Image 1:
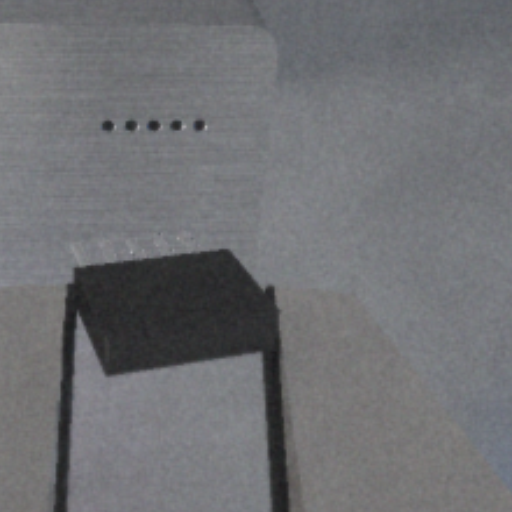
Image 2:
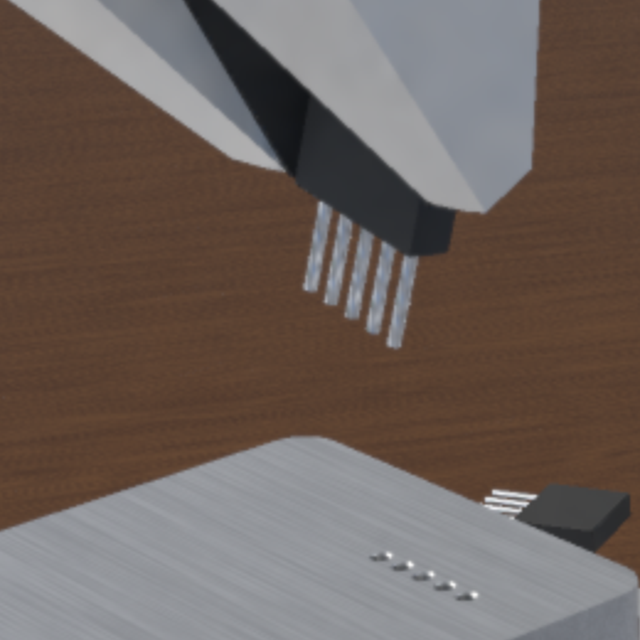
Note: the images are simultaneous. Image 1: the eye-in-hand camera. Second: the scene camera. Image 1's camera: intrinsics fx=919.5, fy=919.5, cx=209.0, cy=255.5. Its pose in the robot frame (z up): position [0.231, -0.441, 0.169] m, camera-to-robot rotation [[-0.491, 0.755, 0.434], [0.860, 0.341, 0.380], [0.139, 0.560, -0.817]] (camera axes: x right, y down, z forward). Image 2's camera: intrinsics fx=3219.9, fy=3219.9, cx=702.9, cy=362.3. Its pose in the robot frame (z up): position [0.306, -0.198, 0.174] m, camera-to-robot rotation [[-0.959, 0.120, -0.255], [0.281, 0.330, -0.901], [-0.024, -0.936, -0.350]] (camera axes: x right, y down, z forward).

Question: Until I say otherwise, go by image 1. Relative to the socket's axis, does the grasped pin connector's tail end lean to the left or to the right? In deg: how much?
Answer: Right, 11.5°
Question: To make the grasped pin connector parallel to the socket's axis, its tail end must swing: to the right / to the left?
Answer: Left
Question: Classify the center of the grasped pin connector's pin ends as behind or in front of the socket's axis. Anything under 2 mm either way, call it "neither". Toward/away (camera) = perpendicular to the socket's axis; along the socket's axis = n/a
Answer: neither
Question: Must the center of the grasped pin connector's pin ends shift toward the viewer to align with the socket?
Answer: Yes
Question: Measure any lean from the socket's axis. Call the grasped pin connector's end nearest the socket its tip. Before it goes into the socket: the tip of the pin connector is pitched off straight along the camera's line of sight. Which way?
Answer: Away from the lens
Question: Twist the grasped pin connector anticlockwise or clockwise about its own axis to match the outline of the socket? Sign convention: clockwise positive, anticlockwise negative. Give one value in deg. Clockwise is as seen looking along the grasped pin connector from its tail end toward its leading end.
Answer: 0.0
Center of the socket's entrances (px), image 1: (154, 126)
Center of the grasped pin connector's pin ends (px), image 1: (130, 240)
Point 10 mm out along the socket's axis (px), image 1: (163, 169)
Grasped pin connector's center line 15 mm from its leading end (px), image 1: (177, 315)
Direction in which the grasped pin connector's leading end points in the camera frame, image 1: [-0.32, -0.41, 0.85]
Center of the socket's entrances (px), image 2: (422, 576)
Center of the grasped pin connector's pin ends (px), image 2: (351, 316)
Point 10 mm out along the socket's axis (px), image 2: (415, 450)
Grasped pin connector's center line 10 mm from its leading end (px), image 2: (375, 188)
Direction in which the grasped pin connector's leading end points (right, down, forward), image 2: [-0.21, 0.91, 0.37]
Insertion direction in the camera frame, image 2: [0.02, 0.94, 0.35]
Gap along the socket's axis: 19.9 mm
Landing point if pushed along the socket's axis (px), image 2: (368, 568)
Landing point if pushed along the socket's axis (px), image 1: (118, 142)
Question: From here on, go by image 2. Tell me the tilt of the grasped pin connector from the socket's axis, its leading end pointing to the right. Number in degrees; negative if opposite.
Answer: -13.3
